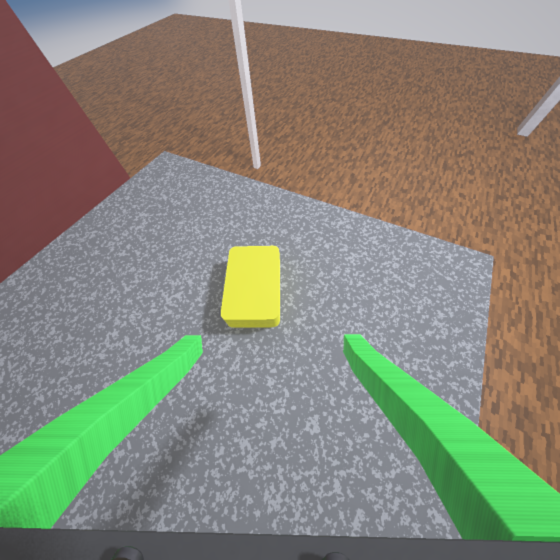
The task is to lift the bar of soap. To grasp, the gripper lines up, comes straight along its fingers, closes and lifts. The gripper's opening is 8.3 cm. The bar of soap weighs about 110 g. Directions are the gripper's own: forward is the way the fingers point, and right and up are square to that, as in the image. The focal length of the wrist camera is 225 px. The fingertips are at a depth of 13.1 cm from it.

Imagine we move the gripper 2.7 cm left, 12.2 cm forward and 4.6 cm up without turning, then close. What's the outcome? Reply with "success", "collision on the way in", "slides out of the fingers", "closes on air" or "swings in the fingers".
closes on air

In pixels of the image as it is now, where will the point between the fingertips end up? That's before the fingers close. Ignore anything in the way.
[253, 252]
